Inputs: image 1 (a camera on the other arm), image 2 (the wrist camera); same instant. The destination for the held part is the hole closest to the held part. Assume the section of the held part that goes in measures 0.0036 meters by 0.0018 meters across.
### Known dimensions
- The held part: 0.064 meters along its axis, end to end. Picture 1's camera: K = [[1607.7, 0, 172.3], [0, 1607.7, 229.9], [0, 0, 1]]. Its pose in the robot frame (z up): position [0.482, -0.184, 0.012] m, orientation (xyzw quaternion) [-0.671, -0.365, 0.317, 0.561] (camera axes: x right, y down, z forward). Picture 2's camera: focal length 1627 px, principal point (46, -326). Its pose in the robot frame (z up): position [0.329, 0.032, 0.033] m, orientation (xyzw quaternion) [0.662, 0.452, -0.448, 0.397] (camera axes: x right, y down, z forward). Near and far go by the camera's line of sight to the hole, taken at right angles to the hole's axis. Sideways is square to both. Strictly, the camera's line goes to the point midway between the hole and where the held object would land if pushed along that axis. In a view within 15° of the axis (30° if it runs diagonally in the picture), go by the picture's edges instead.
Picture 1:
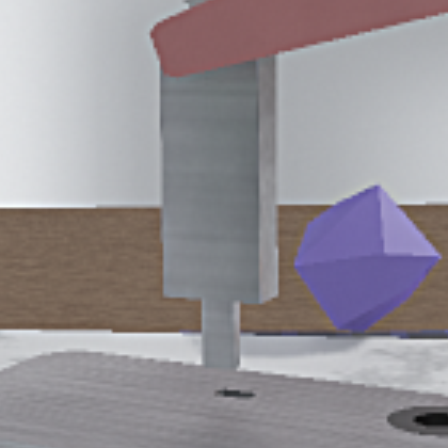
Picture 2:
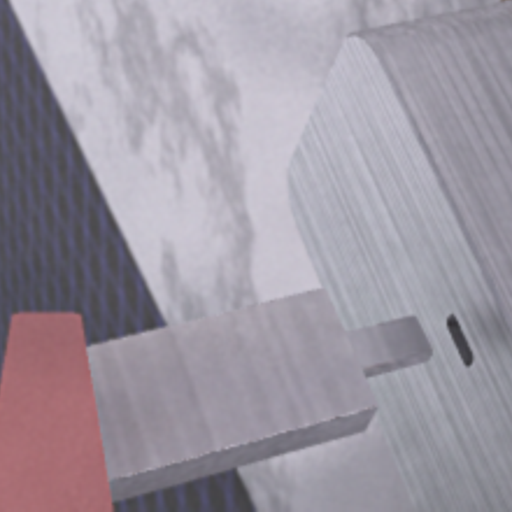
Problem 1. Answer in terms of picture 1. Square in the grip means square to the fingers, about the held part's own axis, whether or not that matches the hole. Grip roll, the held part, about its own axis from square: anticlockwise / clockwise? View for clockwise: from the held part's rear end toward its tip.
Clockwise
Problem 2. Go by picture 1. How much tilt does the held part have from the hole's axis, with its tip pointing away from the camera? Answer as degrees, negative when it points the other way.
0.0
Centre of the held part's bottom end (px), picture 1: (221, 366)
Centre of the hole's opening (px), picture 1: (234, 393)
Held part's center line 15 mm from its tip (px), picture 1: (219, 214)
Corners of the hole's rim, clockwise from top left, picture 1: (210, 394), (221, 388), (258, 393), (248, 399)
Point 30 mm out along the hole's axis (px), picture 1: (231, 86)
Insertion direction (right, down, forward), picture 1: [0.02, 0.99, 0.17]
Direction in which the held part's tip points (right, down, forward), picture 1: [0.02, 0.99, 0.17]
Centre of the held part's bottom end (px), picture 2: (421, 337)
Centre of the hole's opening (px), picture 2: (459, 340)
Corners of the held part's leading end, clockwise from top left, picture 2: (414, 311), (434, 353), (429, 363), (409, 322)
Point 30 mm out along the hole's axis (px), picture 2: (115, 432)
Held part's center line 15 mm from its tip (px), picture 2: (254, 382)
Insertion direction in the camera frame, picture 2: [0.95, -0.12, 0.28]
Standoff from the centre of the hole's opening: 2.7 mm
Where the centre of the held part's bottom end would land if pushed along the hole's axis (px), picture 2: (451, 329)
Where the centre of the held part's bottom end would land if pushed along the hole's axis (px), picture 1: (221, 394)
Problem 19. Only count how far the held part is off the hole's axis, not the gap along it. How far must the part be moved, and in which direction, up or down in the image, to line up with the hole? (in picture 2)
0.9 mm down
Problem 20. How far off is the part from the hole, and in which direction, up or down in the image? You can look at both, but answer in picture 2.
0.9 mm up
